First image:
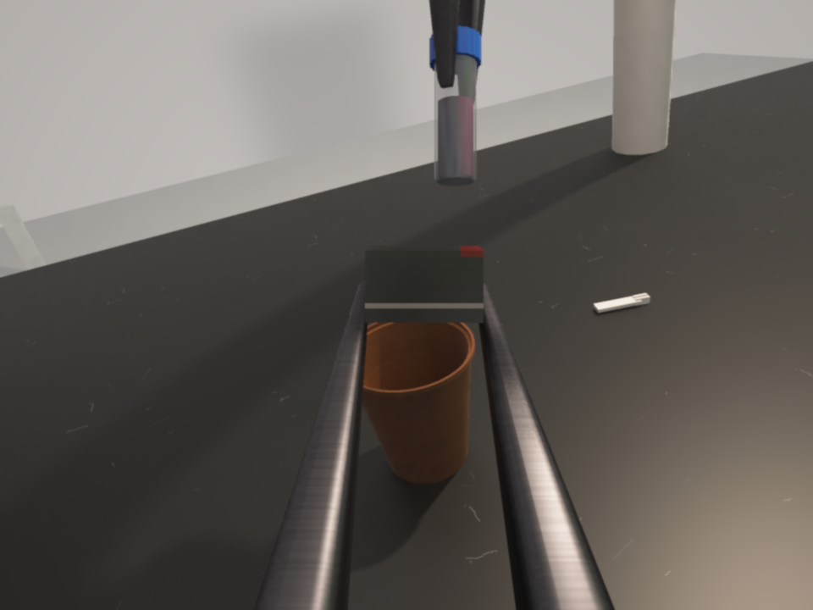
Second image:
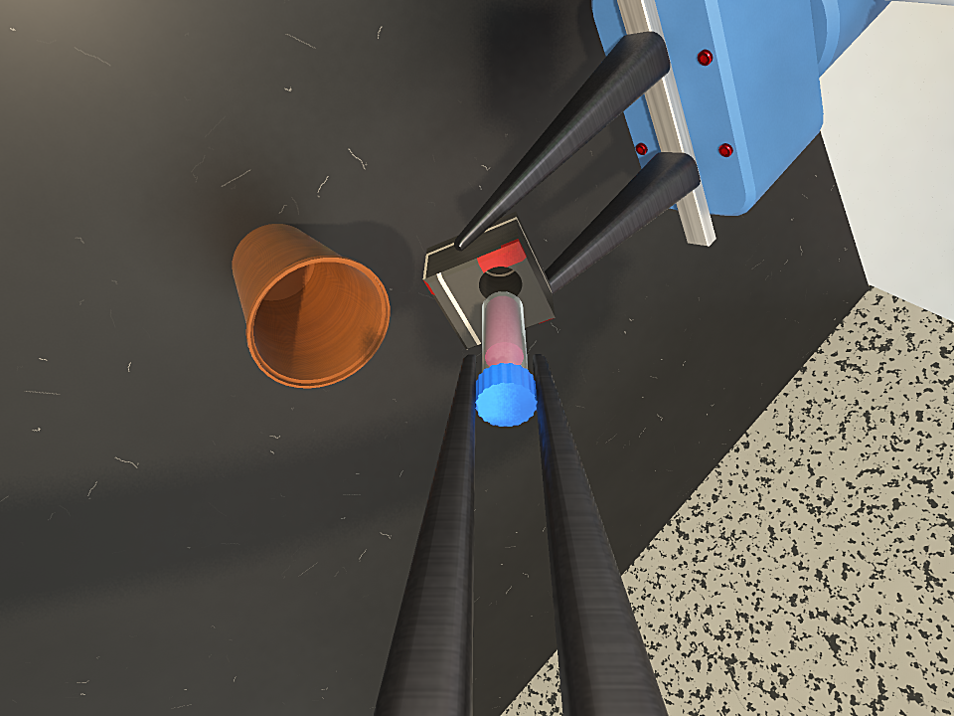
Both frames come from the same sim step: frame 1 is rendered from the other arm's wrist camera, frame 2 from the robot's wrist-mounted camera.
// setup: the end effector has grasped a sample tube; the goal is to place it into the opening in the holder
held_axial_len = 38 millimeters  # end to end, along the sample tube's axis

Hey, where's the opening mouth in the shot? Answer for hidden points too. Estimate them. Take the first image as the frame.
x=438, y=249
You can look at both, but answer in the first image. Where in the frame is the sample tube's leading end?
x=455, y=181
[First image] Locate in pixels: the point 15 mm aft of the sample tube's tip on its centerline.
x=455, y=124
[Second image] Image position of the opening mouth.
x=500, y=285
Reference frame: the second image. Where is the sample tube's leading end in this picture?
x=502, y=307
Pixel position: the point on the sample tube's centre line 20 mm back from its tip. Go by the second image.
x=504, y=354
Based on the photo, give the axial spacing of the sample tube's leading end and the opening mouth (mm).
17.7
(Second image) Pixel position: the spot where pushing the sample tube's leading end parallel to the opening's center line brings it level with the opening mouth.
x=500, y=271
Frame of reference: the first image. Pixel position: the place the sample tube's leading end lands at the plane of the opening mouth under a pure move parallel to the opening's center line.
x=455, y=249
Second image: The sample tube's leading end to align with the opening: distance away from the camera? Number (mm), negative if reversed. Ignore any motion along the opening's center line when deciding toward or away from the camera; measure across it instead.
4.7
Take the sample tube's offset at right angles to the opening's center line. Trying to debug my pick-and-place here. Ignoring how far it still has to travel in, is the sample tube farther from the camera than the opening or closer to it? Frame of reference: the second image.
Closer
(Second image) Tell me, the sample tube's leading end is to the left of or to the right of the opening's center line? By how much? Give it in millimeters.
0.3 mm right
